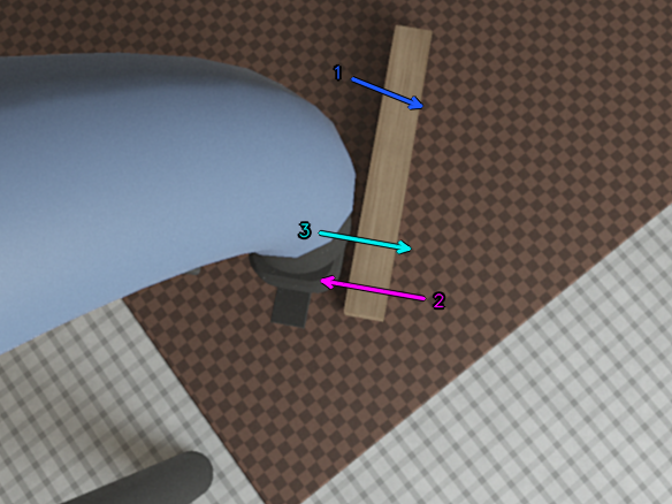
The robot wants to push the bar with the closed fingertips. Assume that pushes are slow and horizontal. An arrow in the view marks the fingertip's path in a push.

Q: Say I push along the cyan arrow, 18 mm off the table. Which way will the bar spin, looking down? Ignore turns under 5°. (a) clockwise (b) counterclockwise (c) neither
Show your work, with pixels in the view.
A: The push goes from (320, 233) to (408, 248).
In the view, it goes mostly right.
The center of mass is at (389, 170).
The push's line passes below the center of mass.
Pushing right, below the center of mass, turns it counterclockwise.
Answer: b
